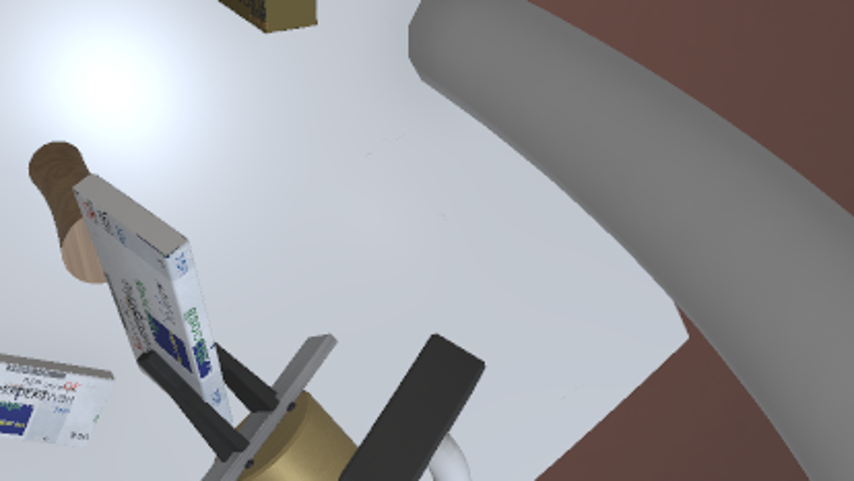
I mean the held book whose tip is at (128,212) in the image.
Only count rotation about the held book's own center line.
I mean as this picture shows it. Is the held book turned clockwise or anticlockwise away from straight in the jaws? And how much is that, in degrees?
12 degrees clockwise

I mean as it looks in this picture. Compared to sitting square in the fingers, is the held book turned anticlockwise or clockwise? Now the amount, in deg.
12 degrees clockwise

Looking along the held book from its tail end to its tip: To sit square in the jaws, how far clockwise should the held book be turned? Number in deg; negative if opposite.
+12

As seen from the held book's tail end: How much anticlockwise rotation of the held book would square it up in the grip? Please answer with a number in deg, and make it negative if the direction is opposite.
-12

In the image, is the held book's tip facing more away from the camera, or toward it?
Toward
